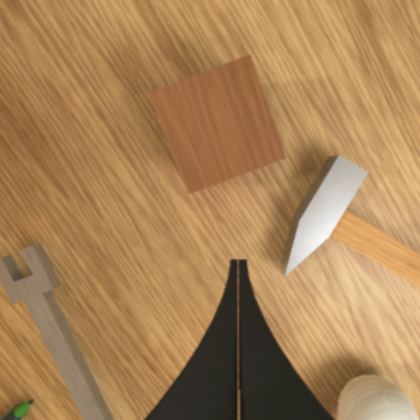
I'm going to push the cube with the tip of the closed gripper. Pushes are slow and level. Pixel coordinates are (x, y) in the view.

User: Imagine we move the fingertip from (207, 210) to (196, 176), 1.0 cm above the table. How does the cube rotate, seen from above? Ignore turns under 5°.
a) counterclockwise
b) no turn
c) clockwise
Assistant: c
